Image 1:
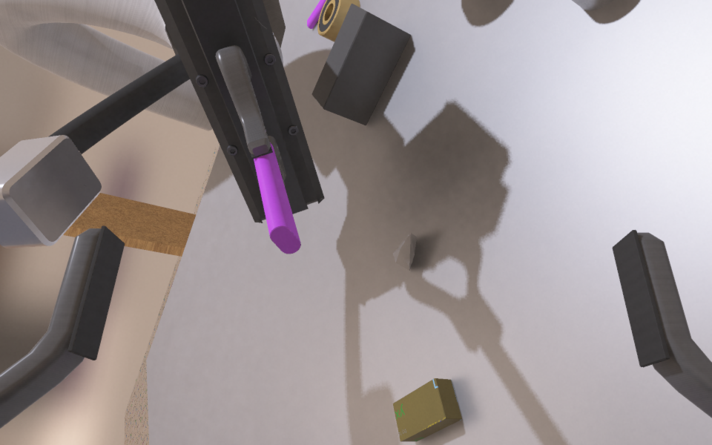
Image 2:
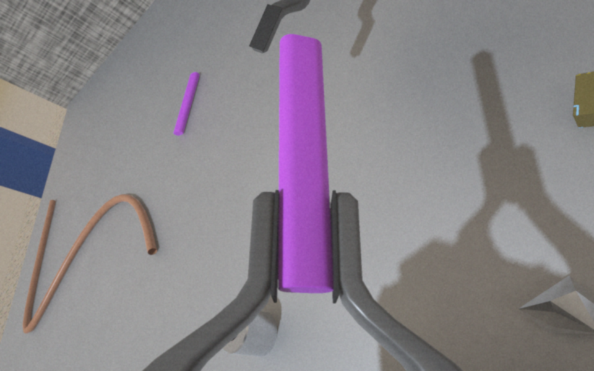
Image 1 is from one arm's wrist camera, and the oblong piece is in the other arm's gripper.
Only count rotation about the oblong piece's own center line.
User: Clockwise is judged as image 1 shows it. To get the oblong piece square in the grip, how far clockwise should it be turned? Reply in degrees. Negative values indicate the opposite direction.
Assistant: 16
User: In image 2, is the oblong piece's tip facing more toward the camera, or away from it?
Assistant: away
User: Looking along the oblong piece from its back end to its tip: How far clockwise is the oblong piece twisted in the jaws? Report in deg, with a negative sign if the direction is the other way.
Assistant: 16
